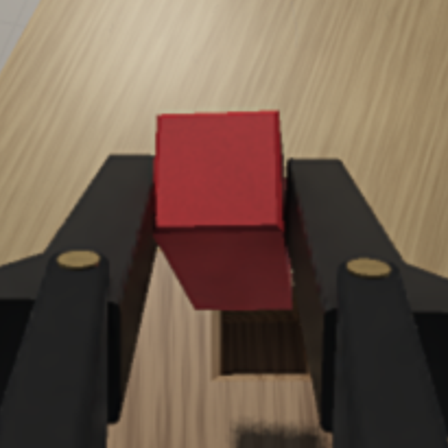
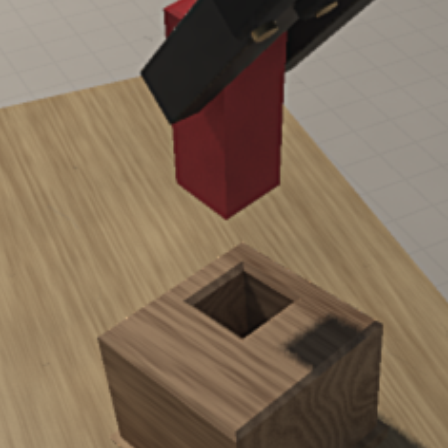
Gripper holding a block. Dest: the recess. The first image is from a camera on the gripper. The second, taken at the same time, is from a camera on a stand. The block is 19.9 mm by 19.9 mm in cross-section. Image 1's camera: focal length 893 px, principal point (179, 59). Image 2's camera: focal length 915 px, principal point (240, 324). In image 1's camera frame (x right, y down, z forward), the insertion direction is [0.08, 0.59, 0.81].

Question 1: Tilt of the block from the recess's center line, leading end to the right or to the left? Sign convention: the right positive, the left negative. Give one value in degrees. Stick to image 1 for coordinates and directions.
3
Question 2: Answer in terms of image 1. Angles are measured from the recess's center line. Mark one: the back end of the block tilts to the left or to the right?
left
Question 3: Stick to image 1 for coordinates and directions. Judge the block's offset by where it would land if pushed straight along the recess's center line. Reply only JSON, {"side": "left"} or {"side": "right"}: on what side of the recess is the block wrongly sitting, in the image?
{"side": "left"}
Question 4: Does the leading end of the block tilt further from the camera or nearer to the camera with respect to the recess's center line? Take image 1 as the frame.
Further
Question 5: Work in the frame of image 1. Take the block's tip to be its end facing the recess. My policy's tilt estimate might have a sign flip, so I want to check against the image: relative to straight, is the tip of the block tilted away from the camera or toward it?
The tip is tilted away from the camera.
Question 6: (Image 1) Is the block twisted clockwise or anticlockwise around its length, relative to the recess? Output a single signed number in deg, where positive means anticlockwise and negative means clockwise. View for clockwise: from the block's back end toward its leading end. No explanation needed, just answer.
-1
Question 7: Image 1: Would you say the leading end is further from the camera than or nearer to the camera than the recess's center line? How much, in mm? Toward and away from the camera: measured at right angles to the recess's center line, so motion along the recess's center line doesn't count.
Nearer, 2.1 mm
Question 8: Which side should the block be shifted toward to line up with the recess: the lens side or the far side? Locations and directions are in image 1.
the far side
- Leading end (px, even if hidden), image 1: (242, 262)
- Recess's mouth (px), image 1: (263, 327)
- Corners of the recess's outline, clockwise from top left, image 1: (218, 284), (306, 283), (312, 372), (219, 372)
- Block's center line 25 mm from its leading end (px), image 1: (232, 226)
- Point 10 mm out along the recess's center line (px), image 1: (263, 312)
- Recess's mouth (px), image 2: (243, 299)
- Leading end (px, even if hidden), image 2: (227, 186)
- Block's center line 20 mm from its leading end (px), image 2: (227, 128)
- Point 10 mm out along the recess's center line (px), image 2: (241, 274)
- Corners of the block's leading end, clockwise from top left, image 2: (180, 185), (229, 155), (275, 187), (226, 219)
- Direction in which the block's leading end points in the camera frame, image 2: [0.00, 0.62, 0.78]
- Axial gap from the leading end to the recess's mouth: 45.6 mm
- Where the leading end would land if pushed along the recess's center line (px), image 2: (238, 309)
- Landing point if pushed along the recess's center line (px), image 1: (247, 335)
